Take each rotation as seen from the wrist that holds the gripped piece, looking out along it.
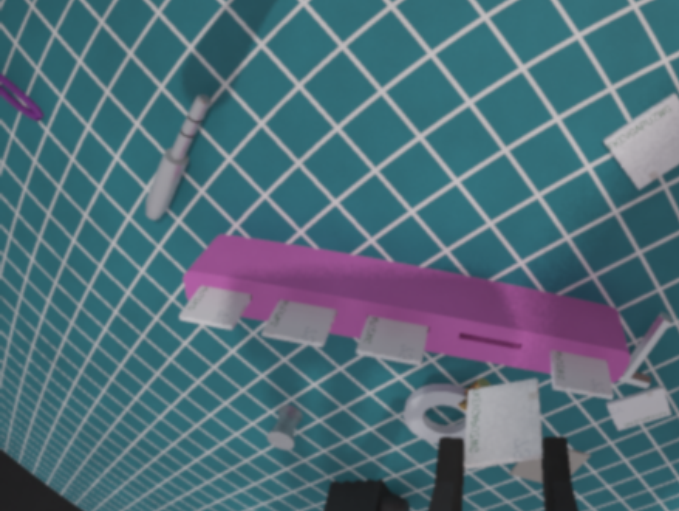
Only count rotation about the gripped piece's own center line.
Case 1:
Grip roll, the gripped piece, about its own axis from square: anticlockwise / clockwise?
anticlockwise
